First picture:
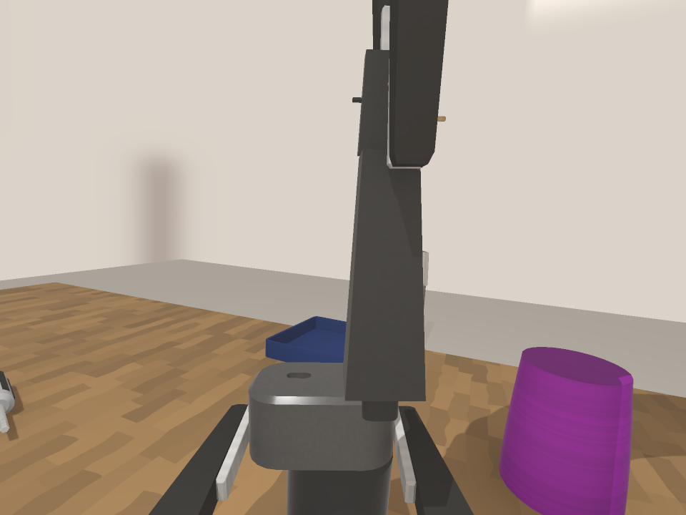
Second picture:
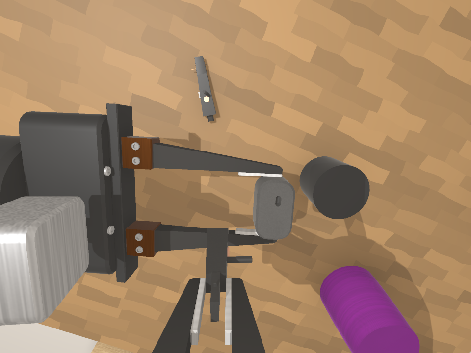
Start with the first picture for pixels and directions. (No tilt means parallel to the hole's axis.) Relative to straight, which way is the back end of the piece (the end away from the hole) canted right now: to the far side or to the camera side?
Far side

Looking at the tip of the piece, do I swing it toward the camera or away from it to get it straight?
Away

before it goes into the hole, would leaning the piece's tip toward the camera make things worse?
yes

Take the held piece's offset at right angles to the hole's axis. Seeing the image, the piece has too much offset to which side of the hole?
The right

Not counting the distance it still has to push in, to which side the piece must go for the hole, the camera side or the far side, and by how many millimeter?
To the far side, 31.6 mm.

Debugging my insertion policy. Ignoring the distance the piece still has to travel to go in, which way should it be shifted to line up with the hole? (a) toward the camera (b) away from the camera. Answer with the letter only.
b

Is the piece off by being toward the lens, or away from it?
Toward the lens, 31.6 mm.
